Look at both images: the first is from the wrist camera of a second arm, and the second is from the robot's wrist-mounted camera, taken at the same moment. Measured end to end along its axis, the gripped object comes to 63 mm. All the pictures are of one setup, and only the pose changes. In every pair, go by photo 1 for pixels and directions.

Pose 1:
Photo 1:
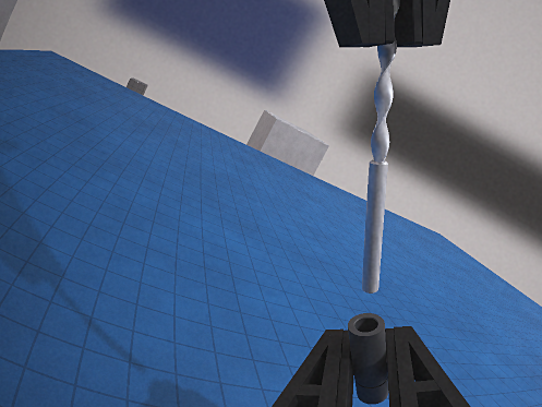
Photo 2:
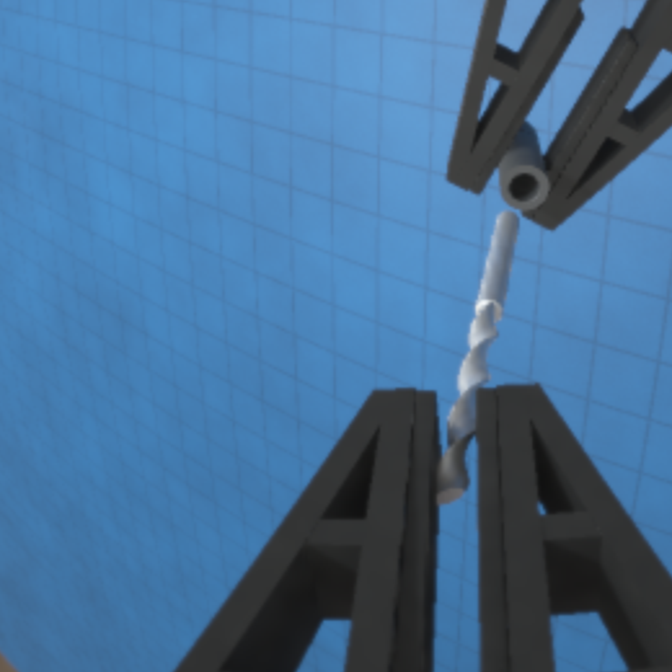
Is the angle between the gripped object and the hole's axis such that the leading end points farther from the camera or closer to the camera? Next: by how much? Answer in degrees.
closer, 4°

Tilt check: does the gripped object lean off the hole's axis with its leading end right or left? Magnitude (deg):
left, 7°

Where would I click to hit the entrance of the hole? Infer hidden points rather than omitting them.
(366, 324)

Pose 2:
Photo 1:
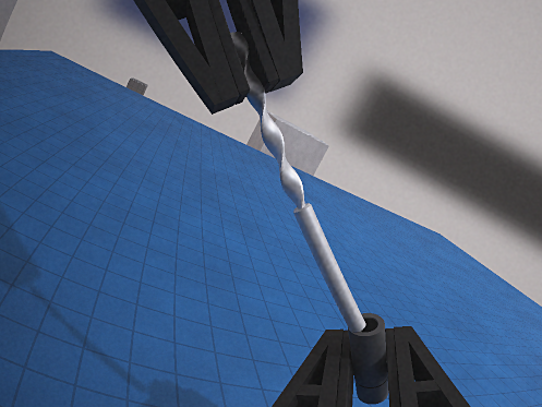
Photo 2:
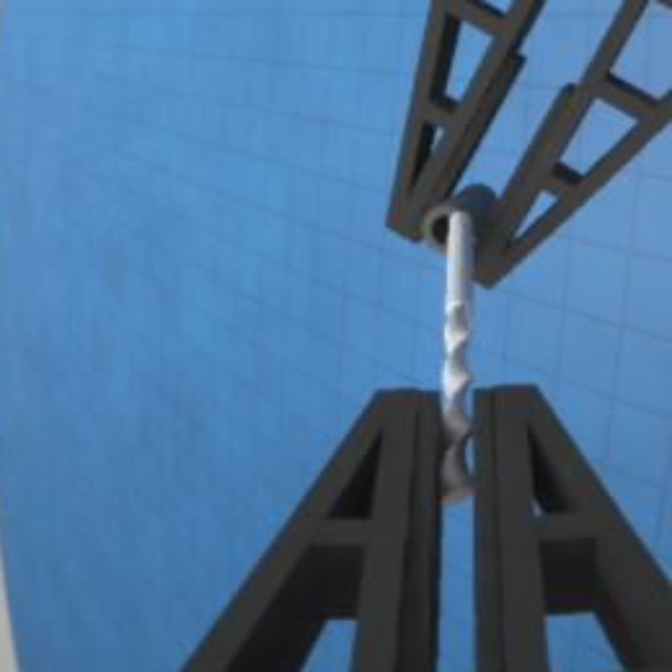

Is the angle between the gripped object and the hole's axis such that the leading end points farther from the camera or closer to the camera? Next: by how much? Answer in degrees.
closer, 7°

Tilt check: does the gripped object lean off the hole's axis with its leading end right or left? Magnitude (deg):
right, 18°

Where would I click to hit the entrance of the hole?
(366, 324)

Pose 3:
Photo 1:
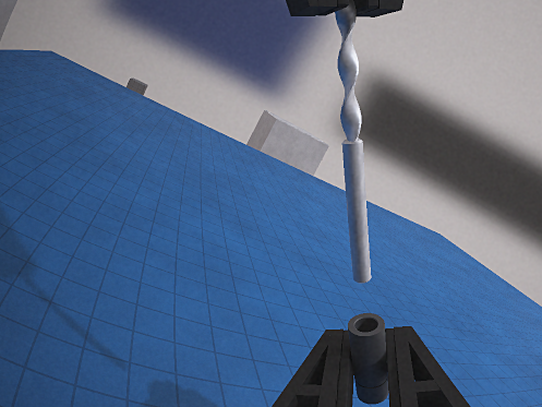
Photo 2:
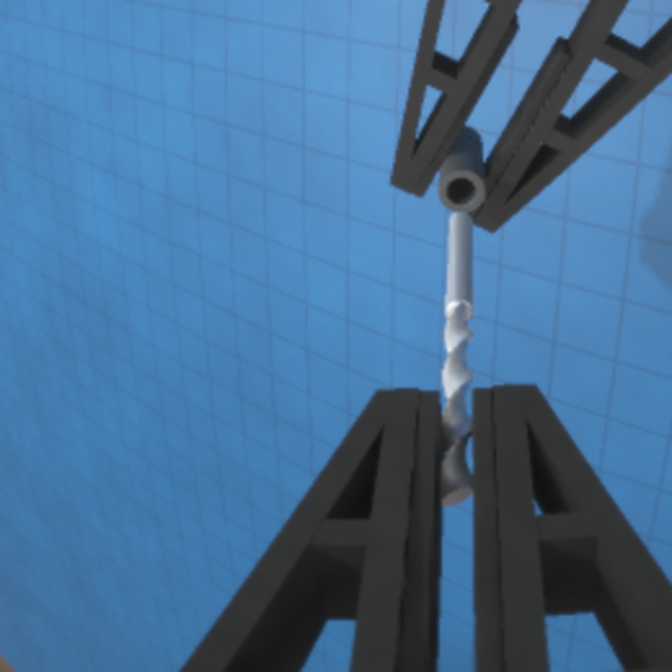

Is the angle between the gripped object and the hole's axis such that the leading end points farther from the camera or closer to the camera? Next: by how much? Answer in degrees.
0°

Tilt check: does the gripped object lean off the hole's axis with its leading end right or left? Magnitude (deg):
0°

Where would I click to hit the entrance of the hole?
(366, 324)

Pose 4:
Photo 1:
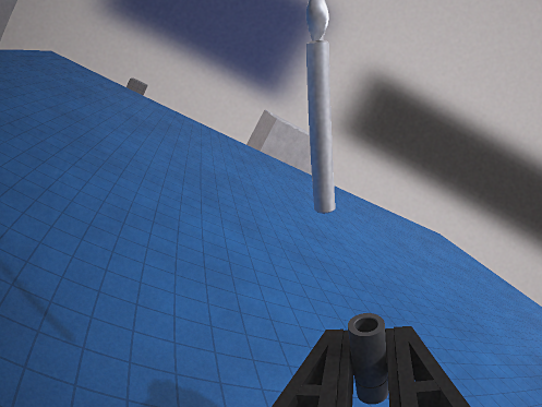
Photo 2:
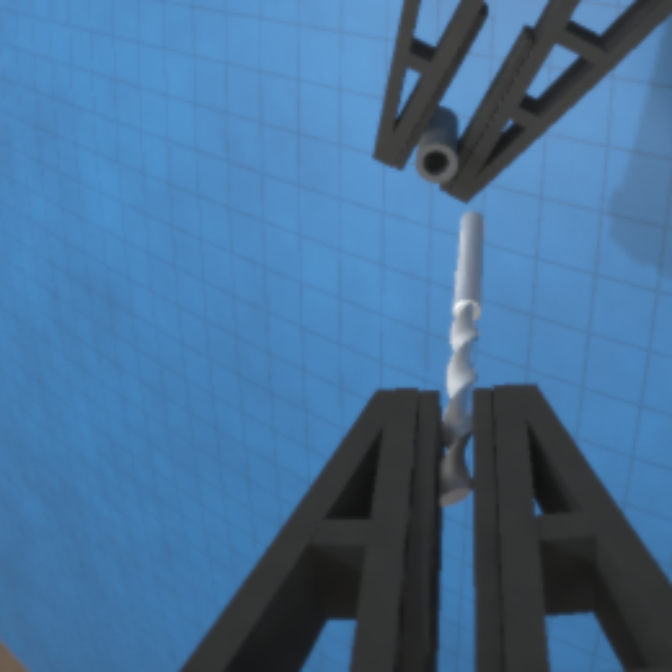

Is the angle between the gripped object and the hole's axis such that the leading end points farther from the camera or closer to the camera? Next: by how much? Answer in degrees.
closer, 1°

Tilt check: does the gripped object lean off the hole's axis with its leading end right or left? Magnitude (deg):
left, 2°

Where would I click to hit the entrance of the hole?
(366, 324)

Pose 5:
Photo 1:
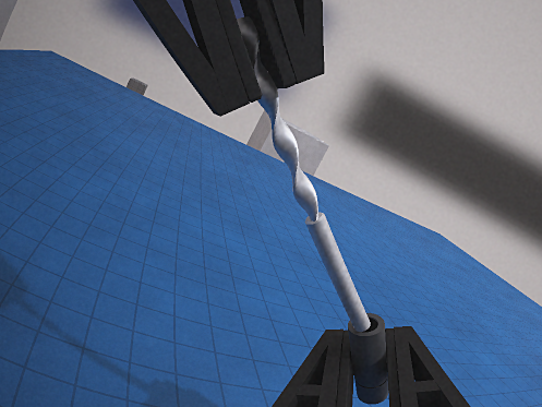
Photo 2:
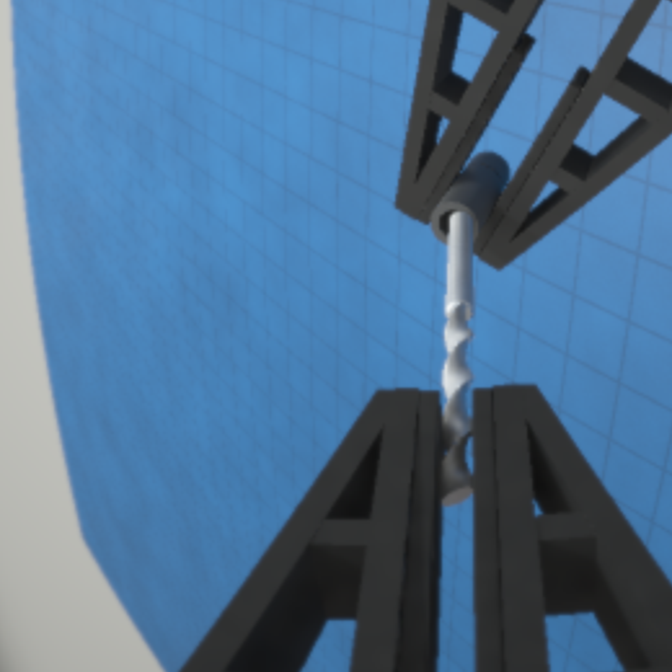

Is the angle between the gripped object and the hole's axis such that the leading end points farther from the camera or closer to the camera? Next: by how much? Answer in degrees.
farther, 7°

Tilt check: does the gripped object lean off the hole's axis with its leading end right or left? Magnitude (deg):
right, 14°

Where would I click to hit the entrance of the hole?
(366, 324)

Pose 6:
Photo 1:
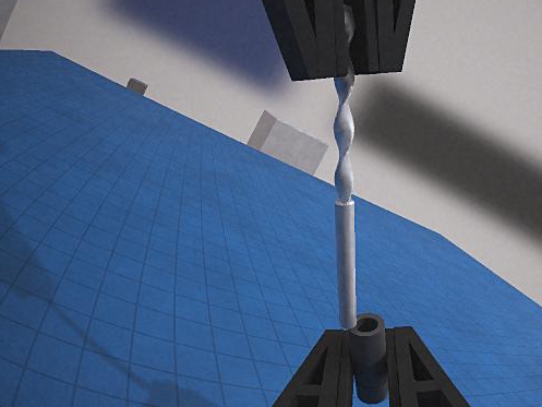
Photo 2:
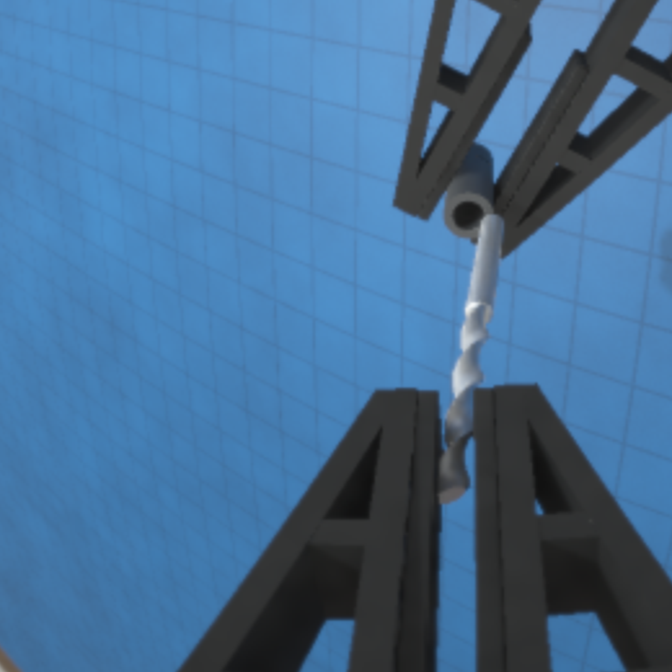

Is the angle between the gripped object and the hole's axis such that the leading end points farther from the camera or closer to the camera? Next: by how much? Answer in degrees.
closer, 1°

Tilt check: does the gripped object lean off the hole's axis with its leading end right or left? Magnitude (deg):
left, 4°

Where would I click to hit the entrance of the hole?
(366, 324)
